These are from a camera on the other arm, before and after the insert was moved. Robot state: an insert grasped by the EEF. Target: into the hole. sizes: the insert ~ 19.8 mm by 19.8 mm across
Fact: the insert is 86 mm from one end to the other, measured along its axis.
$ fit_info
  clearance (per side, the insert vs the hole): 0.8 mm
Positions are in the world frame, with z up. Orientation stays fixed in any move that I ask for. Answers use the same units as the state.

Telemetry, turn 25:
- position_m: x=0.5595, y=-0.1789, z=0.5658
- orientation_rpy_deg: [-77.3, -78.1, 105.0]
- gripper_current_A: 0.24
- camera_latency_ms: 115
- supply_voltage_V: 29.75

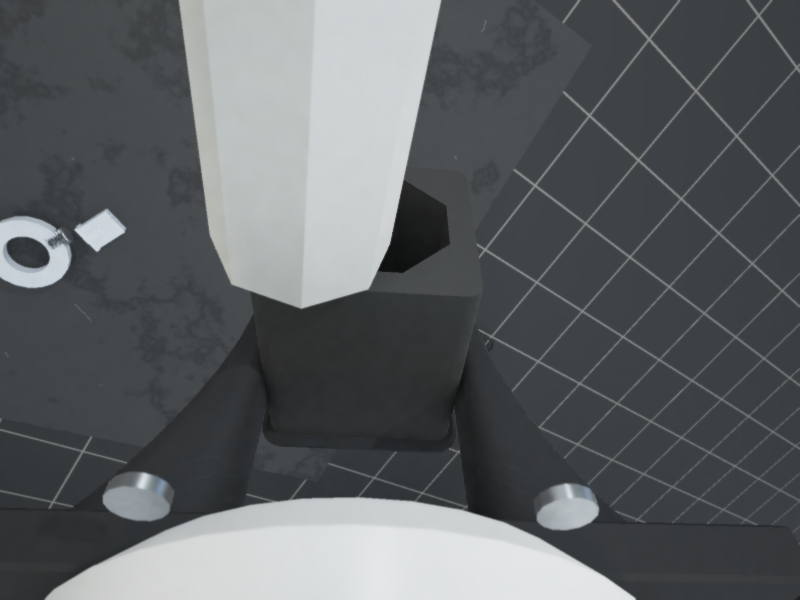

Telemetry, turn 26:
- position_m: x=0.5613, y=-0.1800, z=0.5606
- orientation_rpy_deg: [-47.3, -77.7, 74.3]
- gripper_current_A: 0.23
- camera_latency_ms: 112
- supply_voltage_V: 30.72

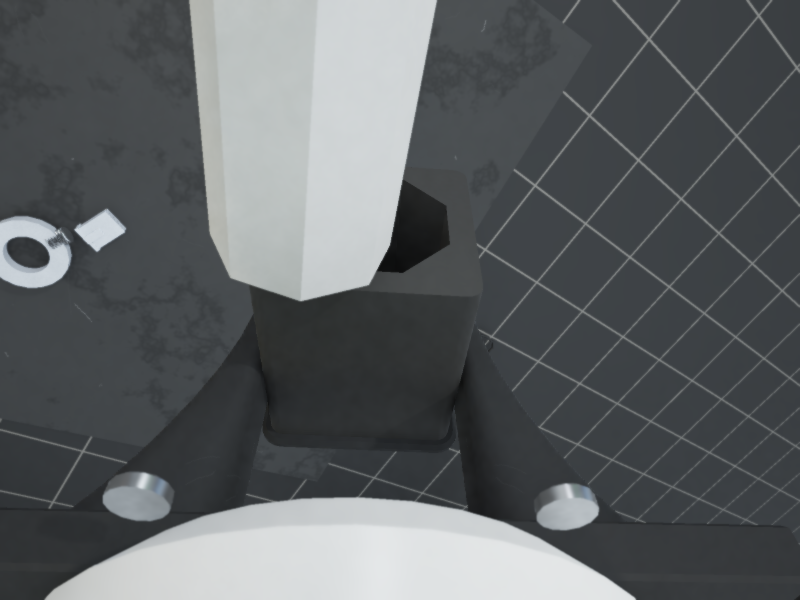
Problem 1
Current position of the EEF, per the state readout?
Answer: x=0.5613, y=-0.1800, z=0.5606
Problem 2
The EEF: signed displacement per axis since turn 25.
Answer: x=0.0018, y=-0.0011, z=-0.0052
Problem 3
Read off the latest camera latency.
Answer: 112 ms
